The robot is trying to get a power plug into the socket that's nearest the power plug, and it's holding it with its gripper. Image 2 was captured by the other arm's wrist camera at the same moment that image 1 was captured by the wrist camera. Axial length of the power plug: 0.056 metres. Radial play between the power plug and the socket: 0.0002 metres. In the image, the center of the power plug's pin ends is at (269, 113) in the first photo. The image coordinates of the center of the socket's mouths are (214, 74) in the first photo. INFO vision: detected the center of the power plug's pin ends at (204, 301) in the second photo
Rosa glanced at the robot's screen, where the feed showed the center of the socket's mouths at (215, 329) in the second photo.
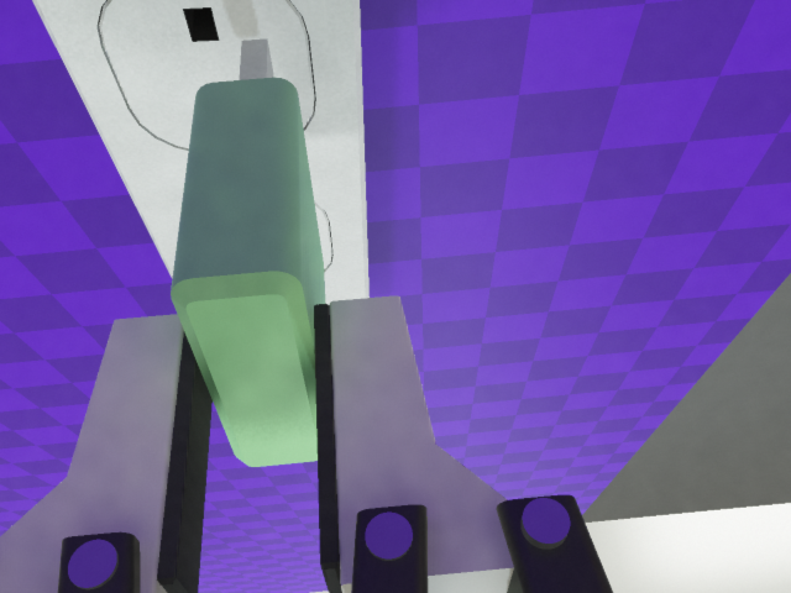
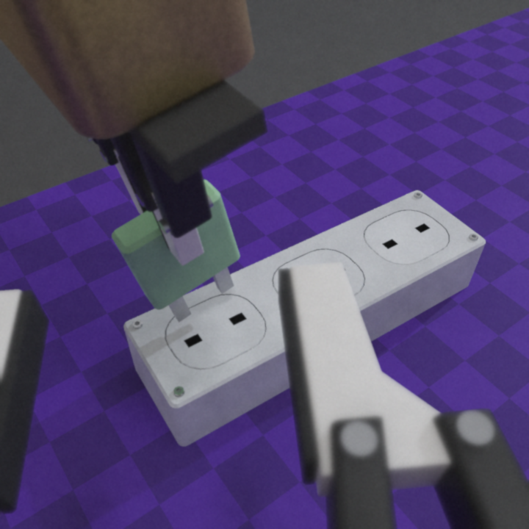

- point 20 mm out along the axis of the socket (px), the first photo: (211, 166)
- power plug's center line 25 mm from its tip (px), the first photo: (266, 214)
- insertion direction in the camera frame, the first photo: [-0.08, -0.88, 0.47]
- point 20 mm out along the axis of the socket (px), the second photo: (213, 299)
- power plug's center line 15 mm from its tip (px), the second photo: (195, 281)
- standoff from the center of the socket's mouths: 9 mm
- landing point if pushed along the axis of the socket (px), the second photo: (206, 314)
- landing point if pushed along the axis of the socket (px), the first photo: (268, 73)
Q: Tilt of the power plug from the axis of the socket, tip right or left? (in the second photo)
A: right
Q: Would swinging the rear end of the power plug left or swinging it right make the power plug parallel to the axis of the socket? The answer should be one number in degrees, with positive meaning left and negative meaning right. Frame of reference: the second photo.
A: -10.8
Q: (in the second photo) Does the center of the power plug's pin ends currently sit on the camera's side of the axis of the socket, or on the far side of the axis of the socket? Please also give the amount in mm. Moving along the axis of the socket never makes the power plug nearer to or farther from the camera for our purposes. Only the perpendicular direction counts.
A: 9 mm to the far side
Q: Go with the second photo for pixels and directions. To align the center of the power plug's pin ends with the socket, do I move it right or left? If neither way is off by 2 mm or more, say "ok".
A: right
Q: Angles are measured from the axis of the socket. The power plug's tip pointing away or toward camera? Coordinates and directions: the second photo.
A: away
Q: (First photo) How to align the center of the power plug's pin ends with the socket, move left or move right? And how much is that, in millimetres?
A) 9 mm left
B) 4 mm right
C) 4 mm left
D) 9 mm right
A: A
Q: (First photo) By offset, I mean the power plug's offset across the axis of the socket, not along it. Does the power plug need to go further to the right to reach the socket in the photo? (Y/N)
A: N
